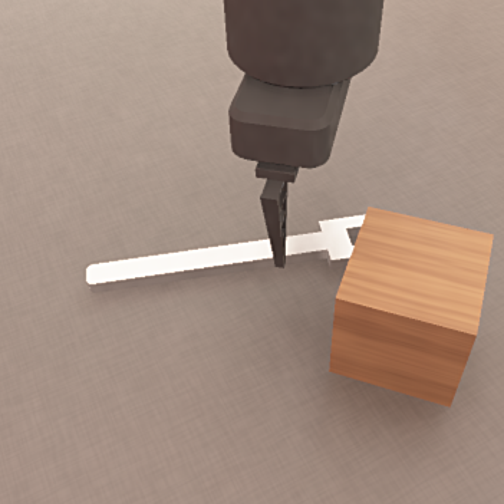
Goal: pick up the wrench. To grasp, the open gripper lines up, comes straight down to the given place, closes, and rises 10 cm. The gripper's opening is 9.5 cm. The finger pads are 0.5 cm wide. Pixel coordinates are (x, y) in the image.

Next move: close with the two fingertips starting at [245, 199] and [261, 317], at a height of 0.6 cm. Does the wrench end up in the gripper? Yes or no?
Yes
